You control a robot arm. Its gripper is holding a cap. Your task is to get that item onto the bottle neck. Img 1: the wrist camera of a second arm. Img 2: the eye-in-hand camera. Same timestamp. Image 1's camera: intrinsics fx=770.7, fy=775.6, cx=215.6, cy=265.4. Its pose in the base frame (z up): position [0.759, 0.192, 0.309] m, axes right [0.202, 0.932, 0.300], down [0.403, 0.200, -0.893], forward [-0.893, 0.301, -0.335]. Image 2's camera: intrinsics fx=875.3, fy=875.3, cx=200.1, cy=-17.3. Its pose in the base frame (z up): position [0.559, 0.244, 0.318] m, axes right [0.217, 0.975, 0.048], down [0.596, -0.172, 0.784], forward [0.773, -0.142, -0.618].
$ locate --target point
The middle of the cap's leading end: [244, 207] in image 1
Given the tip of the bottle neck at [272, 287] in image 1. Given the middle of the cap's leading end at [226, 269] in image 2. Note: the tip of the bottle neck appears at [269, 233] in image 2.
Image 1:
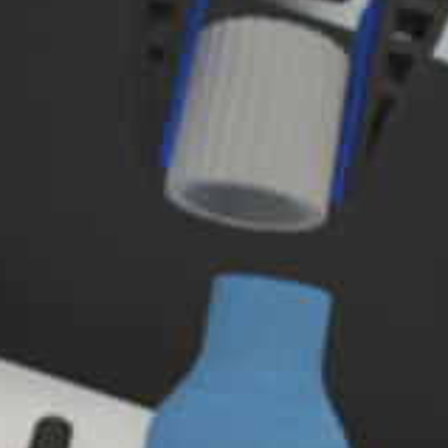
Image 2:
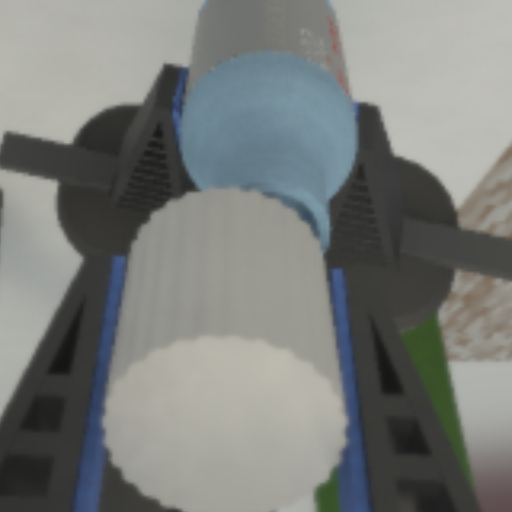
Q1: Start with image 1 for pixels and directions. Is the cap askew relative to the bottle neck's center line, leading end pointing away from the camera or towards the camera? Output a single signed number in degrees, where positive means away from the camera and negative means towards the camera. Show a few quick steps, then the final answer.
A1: Leading end at [244, 207]
20 mm back along its center line: [268, 75]
If it were straight, that would be at [266, 72]
The difference has a component of 2.1 px away from the camera
At about 2.74 px/mm, that's 2.1 / 2.74 = 0.8 mm
Its tail end leans asin(0.8 / 20) = 2° that way, so its leading end points towards the camera
So: -2
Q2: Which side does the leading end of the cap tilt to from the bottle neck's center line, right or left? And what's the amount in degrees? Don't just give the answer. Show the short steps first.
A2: Leading end at [244, 207]
20 mm back along its center line: [268, 75]
If it were straight, that would be at [266, 72]
The difference has a component of 3.1 px right
At about 6.89 px/mm, that's 3.1 / 6.89 = 0.4 mm
Its tail end leans asin(0.4 / 20) = 1° that way, so its leading end points left
So: left, 1 degree
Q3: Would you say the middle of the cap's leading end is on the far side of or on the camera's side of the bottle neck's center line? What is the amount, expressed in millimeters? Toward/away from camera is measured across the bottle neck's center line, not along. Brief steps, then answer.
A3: Image 1: leading end at [244, 207], bottle neck at [272, 287]
Image 2: leading end at [226, 269], bottle neck at [269, 233]
Let g be the gap along the axis, d the offset away from image 1's camera, and s the offset to the right in image 1
s ≈ -5.6 mm
In image 1 it looks 10.4 mm out along the axis: 0.99 g - 0.13 d = 10.4
In image 2 it looks 4.1 mm out along the axis: 0.63 g - 0.76 d + 0.14 s = 4.1
Solving: g = 10.8 mm, d = 2.6 mm
So: far side, 2.6 mm
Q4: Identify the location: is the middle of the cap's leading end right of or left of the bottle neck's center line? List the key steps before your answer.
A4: Leading end at [244, 207], bottle neck at [272, 287]
Gap along the axis ≈ 10.8 mm
Pushed straight on, it lands at [231, 282]
Its miss has a component of 40.9 px left
Scale that way ≈ 7.3 px/mm
Offset = 40.9 / 7.3 = 5.6 mm
So: left
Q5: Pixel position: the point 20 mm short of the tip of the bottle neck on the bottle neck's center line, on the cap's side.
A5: [294, 145]
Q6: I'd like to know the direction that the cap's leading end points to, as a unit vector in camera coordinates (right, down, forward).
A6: [-0.19, 0.97, -0.18]
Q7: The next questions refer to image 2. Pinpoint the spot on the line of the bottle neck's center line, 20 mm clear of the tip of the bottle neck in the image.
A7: [270, 354]
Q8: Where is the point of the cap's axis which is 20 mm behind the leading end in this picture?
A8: [224, 408]
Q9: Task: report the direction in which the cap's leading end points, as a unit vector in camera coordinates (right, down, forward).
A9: [0.04, -0.36, 0.93]
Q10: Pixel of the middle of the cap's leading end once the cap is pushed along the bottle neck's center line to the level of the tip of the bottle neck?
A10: [229, 211]
